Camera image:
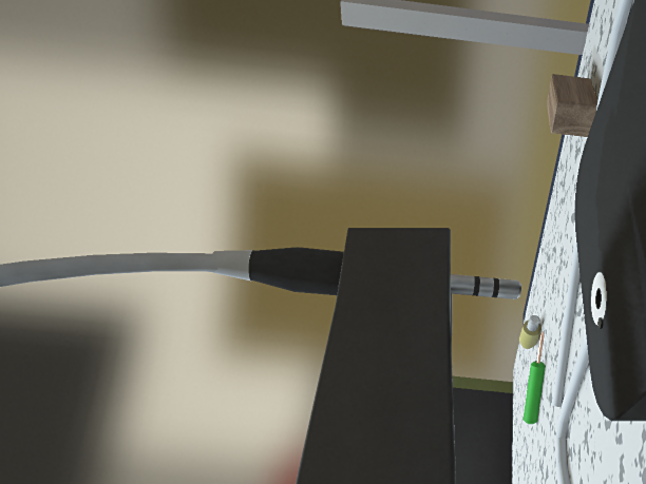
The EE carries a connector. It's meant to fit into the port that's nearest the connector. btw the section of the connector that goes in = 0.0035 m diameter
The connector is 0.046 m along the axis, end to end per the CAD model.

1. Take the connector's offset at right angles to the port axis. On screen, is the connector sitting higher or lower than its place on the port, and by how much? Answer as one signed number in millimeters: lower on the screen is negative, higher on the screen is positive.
+1.2 mm
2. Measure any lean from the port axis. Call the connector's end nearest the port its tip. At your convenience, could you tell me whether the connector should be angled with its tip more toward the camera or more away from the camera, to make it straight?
Toward
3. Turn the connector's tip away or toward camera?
toward
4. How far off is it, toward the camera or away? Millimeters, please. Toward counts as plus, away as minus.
-4.1 mm
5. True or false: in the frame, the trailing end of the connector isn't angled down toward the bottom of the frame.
True
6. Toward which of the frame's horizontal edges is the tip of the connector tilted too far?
Toward the bottom edge
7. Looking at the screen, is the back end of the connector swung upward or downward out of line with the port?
upward
